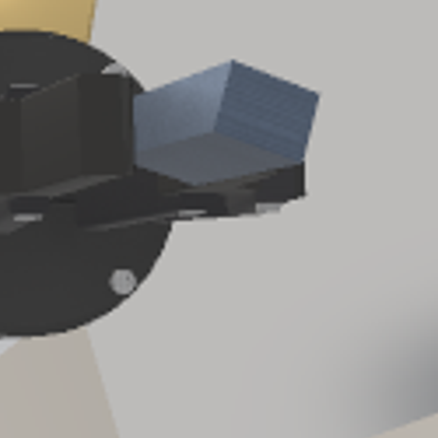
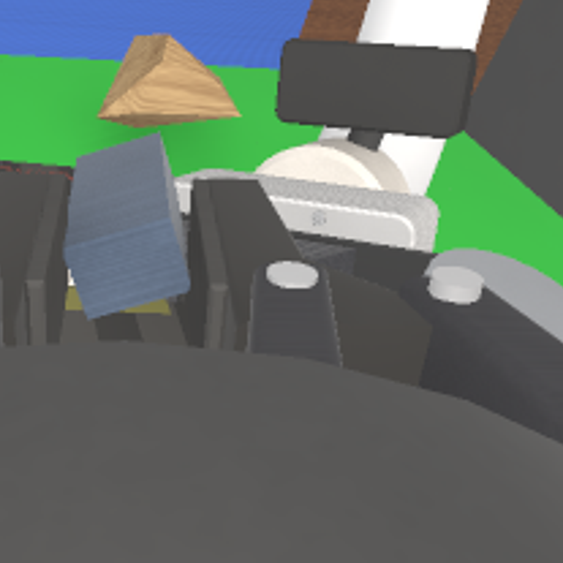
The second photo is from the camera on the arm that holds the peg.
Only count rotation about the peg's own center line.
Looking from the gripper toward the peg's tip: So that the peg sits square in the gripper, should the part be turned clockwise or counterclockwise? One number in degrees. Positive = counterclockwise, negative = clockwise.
-19
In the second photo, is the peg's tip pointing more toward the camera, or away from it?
Away
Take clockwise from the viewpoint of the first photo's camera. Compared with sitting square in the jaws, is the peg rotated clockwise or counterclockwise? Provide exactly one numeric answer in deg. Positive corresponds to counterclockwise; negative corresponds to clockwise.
-19
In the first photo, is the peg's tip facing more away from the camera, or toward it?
Toward
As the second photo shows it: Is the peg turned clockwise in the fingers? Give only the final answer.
No
